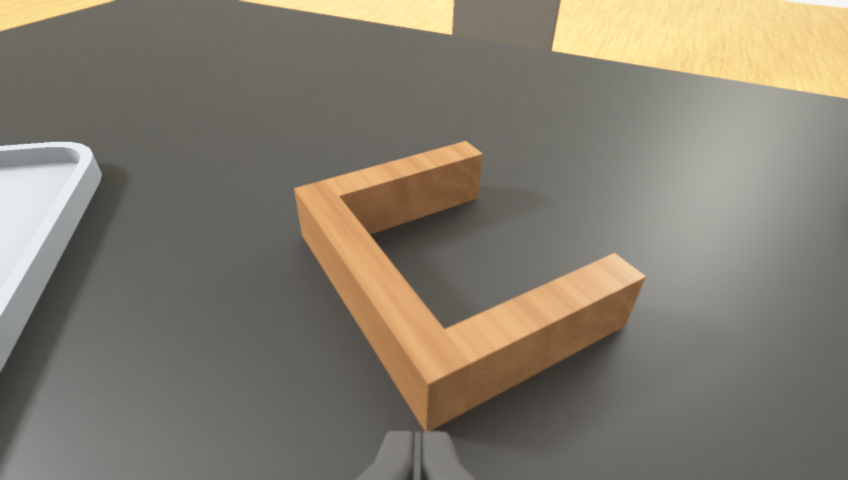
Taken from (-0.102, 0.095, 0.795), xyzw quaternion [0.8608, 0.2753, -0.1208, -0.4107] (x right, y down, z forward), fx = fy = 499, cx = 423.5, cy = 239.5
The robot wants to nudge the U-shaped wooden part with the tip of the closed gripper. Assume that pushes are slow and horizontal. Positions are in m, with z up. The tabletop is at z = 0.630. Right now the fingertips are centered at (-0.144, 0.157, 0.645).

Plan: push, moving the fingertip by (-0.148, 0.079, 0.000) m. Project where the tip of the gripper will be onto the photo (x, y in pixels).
(279, 189)

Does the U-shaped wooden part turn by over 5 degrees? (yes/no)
no
